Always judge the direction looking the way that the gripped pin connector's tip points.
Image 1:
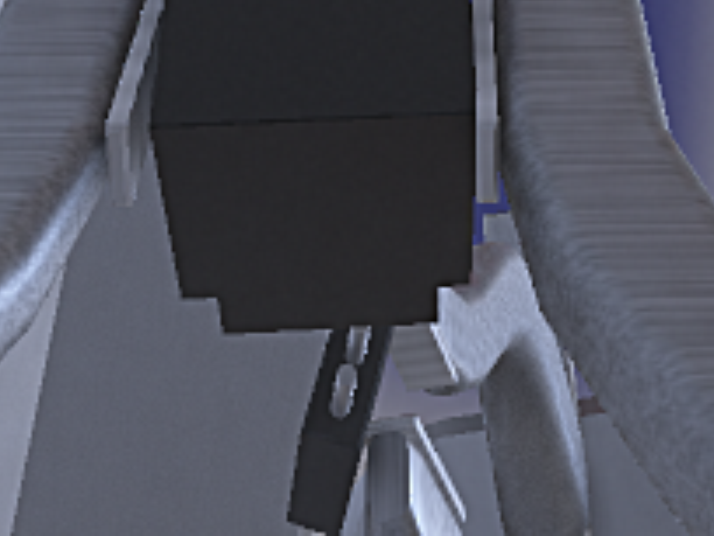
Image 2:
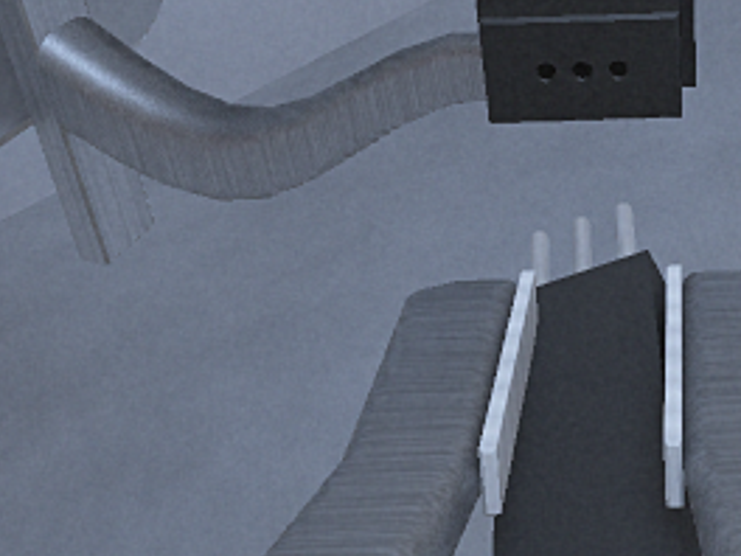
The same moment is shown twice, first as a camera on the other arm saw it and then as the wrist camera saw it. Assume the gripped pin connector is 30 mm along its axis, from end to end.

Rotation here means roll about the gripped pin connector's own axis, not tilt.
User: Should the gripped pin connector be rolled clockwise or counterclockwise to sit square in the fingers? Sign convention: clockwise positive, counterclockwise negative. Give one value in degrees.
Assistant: 17
